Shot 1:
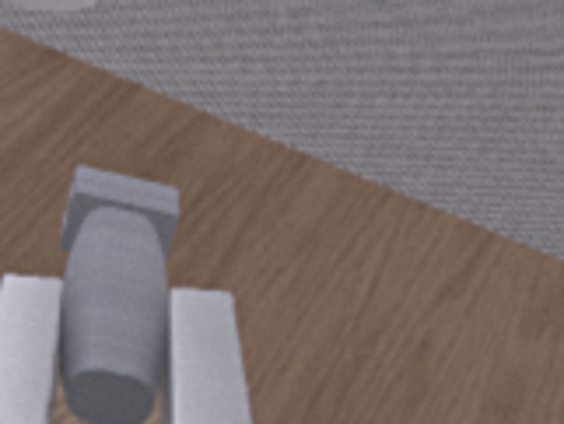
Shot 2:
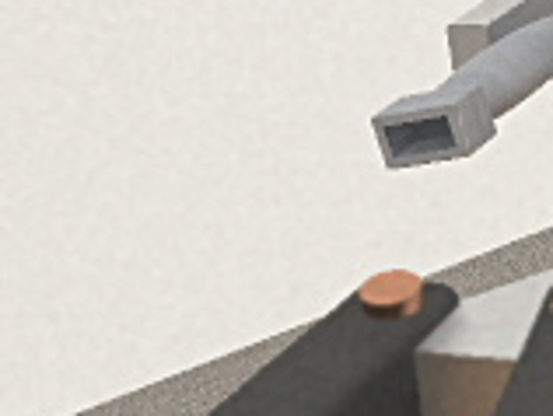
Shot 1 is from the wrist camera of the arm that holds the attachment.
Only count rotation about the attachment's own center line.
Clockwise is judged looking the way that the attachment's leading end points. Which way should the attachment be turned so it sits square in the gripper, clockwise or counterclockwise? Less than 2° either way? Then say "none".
counterclockwise

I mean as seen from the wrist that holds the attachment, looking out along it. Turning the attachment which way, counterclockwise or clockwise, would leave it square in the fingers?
counterclockwise

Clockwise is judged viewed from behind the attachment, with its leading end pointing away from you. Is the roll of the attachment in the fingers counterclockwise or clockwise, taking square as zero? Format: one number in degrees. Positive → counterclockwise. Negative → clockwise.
-9
